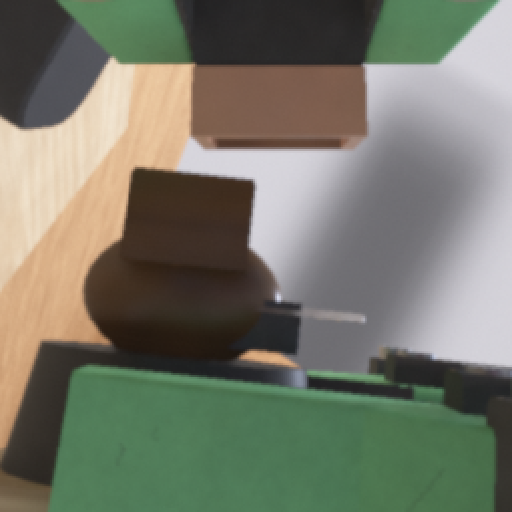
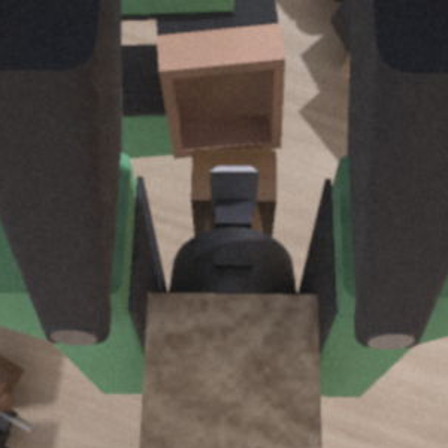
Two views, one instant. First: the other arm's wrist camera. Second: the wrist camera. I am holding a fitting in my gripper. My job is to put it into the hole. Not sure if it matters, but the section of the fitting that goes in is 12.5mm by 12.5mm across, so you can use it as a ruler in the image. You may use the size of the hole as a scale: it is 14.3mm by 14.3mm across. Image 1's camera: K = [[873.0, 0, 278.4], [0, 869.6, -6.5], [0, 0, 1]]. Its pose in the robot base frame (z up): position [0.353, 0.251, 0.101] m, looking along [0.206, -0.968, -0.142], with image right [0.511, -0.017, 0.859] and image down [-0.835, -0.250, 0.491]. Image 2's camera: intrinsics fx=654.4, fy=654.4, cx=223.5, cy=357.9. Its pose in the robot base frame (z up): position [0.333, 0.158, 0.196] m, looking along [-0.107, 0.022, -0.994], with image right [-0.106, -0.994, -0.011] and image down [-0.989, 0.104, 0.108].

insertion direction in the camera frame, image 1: [0.00, -0.97, 0.25]
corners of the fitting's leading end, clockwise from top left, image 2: (194, 149), (274, 149), (269, 194), (198, 193)
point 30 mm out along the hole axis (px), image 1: (278, 449)
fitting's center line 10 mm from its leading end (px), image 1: (184, 278)
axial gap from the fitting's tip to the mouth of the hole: 3.9 mm
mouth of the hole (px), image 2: (225, 113)
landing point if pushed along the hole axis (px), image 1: (198, 144)
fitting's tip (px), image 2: (234, 172)
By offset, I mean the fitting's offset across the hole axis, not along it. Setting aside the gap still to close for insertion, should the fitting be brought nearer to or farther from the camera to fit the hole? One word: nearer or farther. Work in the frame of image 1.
nearer
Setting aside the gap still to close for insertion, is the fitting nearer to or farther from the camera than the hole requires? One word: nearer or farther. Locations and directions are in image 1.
farther
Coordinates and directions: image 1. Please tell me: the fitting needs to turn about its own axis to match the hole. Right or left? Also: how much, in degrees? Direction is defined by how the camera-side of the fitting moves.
2 degrees left
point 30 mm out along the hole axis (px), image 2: (245, 286)
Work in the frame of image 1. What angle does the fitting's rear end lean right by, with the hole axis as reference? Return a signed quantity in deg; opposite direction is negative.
-6
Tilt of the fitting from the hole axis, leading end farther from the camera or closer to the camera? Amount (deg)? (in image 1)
6 degrees farther
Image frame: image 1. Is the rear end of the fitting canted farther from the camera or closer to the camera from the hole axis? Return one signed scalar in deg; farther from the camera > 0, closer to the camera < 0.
-6
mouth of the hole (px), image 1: (278, 143)
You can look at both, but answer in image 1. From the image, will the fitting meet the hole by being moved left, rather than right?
No
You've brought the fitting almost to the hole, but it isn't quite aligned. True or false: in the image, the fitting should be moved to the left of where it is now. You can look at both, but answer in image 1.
False
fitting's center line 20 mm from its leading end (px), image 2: (232, 288)
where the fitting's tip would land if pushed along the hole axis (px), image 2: (231, 153)
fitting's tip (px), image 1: (197, 181)
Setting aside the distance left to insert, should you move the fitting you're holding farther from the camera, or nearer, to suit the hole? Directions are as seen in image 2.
Nearer
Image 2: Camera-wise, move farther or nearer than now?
Nearer
